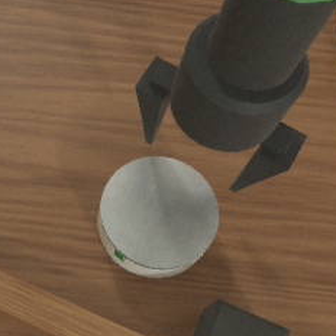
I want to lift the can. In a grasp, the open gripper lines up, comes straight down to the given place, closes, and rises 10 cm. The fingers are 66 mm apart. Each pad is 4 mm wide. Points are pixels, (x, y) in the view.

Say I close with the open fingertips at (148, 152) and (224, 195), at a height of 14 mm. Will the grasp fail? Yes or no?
Yes
